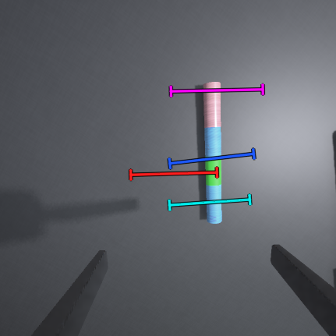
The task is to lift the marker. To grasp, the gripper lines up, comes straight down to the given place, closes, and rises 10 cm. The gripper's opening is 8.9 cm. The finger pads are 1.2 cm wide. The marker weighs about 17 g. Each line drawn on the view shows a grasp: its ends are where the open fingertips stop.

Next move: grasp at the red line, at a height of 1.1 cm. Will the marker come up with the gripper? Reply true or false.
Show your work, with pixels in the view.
Open fingertips: (130, 174) and (216, 172)
Way in: a finger hits the marker at (217, 177).
Answer: false
